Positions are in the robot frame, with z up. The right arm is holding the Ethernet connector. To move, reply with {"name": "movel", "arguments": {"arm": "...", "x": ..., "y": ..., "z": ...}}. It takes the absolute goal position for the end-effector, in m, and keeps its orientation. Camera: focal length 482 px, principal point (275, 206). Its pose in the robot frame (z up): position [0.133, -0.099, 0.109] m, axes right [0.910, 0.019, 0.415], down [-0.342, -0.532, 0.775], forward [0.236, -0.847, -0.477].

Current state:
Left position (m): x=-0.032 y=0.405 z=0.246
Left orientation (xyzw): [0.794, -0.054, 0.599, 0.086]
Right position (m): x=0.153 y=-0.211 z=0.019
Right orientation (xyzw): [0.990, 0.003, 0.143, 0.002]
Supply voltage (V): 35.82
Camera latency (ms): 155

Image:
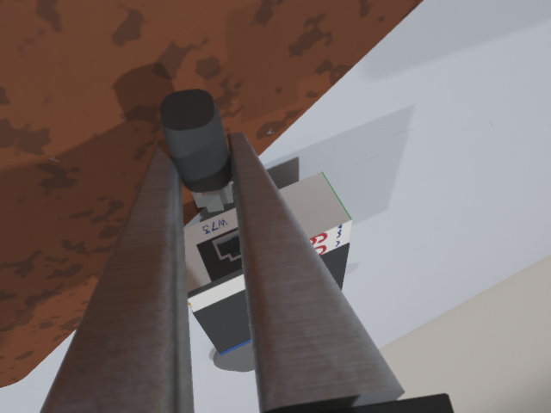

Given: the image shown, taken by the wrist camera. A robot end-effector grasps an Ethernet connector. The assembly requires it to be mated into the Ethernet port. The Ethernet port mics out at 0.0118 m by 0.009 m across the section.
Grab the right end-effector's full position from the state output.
x=0.153 y=-0.211 z=0.019
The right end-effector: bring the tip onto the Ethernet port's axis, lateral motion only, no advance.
{"name": "movel", "arguments": {"arm": "right", "x": 0.154, "y": -0.211, "z": 0.022}}
